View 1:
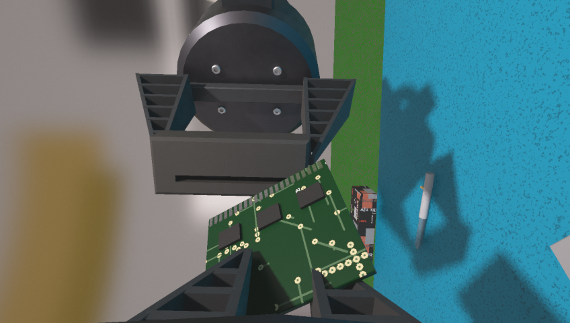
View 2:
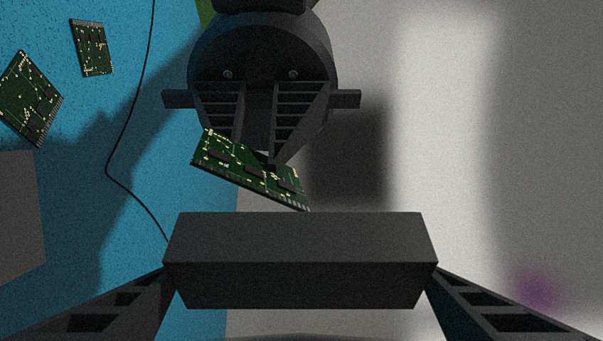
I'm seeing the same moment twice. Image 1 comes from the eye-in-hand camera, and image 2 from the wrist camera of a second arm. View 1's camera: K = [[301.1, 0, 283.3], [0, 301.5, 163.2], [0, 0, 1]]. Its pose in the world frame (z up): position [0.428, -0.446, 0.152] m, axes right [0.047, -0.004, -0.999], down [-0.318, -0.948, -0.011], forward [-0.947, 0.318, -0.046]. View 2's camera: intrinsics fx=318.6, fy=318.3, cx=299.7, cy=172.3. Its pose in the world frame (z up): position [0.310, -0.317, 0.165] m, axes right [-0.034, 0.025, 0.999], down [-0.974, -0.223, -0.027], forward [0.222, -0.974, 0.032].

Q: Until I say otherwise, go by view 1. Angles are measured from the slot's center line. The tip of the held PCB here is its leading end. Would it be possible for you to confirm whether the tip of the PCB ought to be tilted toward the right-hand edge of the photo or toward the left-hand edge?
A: It ought to be tilted toward the right-hand edge.

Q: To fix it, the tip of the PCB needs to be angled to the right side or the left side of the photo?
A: It needs to be angled to the right side.

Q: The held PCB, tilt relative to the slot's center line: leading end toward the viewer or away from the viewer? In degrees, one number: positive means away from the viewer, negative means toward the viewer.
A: -16

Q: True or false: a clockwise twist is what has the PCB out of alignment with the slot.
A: False

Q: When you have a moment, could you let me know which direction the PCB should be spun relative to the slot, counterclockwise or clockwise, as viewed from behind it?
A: Clockwise

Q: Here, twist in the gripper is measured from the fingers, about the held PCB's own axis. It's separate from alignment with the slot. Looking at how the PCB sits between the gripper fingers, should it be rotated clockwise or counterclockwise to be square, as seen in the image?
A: Clockwise

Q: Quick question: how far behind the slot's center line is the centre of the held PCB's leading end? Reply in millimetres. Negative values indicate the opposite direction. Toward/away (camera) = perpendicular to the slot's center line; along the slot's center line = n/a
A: -7.3

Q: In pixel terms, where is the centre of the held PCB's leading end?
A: [265, 191]

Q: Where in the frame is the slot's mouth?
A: [233, 179]

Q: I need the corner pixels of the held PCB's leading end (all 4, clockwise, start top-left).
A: [209, 218], [322, 158], [324, 161], [212, 221]

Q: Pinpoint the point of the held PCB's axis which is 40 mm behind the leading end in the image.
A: [282, 304]

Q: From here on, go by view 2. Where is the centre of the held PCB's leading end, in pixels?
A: [254, 190]

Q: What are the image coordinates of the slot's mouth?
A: [296, 245]

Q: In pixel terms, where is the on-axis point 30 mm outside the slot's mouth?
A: [296, 176]

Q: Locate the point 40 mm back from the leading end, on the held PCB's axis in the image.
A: [251, 151]

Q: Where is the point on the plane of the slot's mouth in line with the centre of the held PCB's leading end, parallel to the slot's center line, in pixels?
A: [247, 238]

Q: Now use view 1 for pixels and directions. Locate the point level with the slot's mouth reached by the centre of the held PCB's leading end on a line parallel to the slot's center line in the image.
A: [268, 173]

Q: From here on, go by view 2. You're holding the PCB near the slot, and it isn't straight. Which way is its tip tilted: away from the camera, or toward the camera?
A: toward
